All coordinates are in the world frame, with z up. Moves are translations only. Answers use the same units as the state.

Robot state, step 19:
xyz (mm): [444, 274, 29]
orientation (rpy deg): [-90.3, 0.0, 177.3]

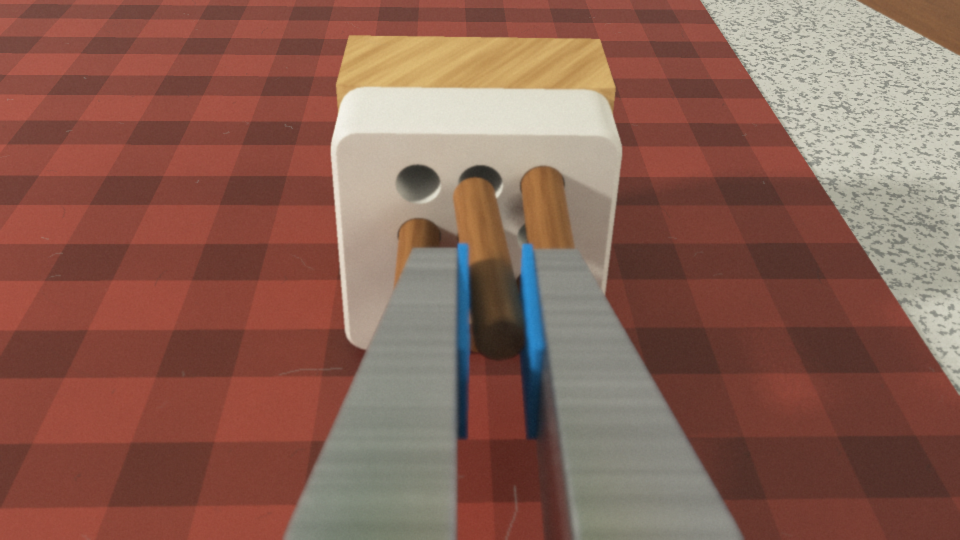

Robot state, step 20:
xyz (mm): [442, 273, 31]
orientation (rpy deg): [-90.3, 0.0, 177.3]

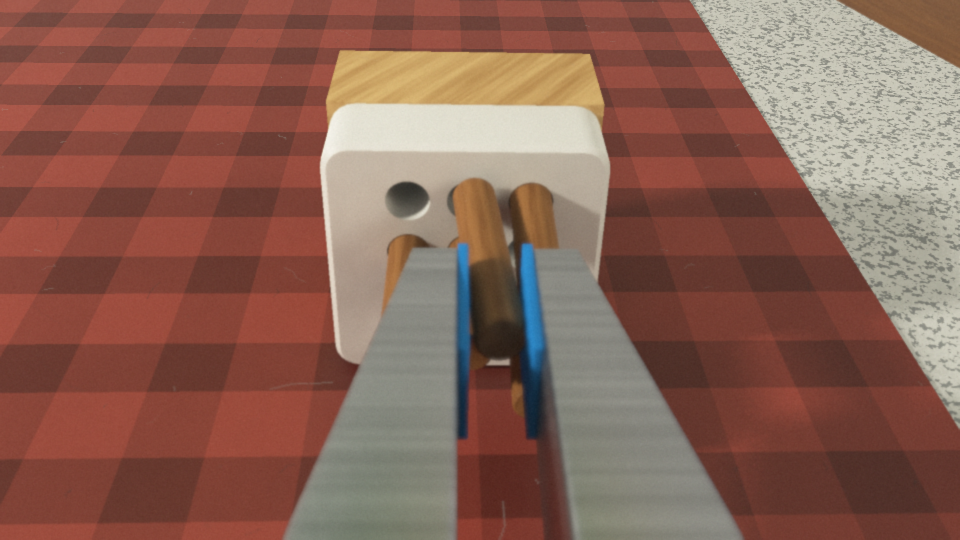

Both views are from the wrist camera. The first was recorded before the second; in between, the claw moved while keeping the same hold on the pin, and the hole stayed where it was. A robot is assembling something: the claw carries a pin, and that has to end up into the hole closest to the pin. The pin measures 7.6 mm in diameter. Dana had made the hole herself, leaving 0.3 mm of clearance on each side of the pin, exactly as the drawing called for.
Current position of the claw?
[442, 273, 31]

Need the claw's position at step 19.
[444, 274, 29]
